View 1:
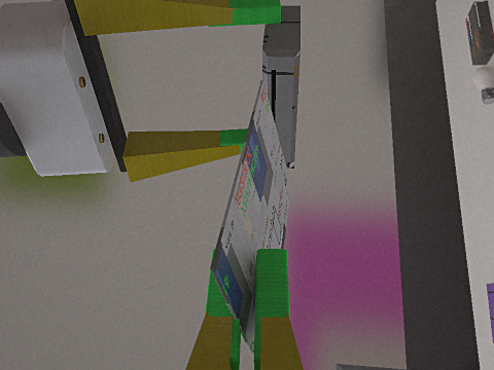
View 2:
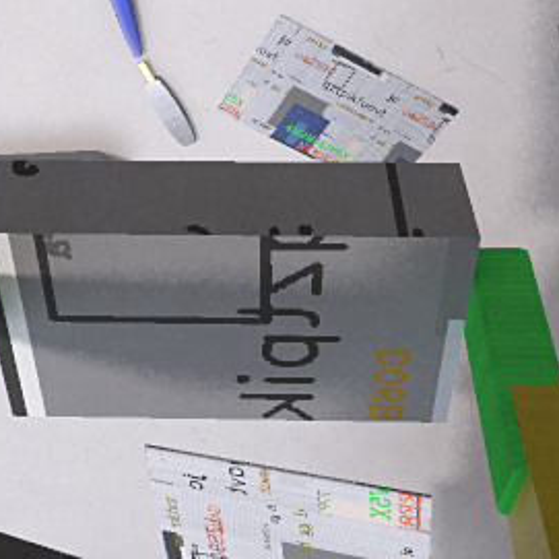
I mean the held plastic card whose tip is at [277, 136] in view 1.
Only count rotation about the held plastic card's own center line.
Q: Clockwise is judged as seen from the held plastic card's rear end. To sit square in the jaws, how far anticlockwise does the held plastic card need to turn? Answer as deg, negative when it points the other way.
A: -13

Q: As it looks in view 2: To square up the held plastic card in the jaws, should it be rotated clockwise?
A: No
